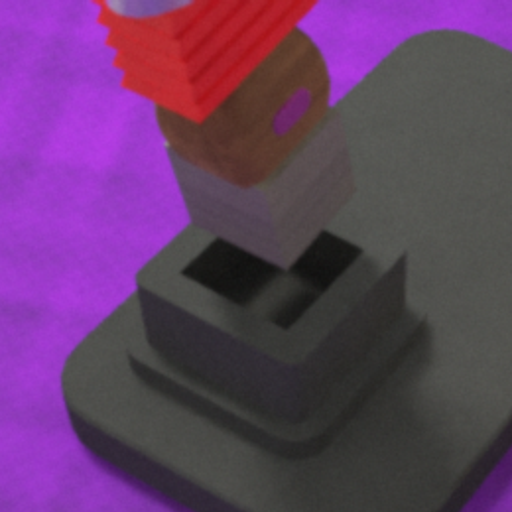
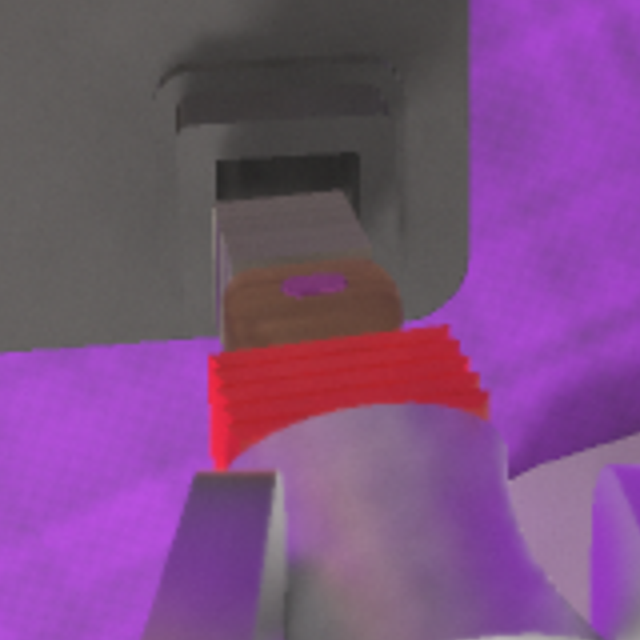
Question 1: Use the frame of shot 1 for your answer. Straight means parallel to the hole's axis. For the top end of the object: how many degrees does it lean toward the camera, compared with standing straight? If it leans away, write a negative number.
+3°
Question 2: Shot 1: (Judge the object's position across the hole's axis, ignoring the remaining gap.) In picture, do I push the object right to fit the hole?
No
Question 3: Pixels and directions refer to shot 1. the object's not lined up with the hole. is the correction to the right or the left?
to the left
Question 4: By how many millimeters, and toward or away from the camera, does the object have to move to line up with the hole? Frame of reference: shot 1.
1 mm toward the camera.
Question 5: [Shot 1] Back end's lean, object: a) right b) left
b
